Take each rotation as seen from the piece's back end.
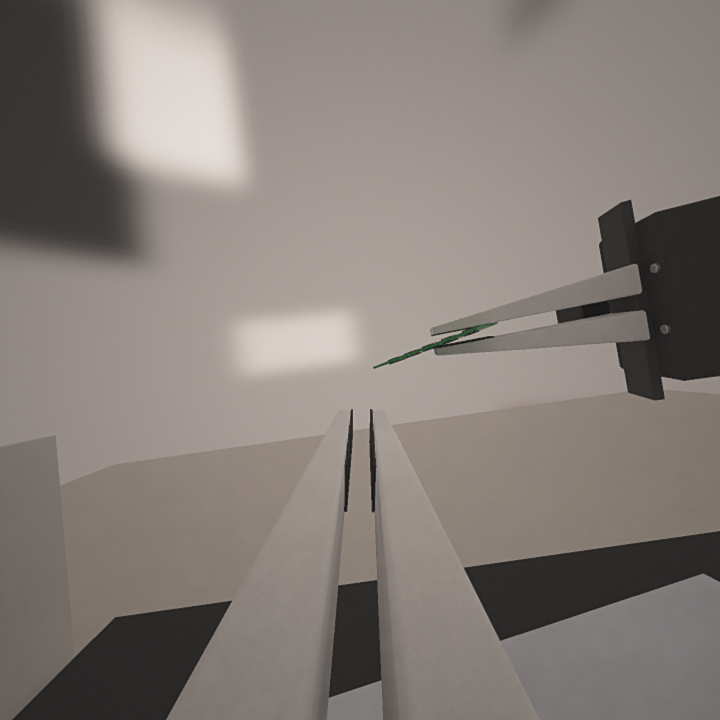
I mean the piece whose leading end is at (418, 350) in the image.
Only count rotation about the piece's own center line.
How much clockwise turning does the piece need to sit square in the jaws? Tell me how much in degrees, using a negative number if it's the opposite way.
-11
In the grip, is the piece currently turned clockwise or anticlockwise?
clockwise
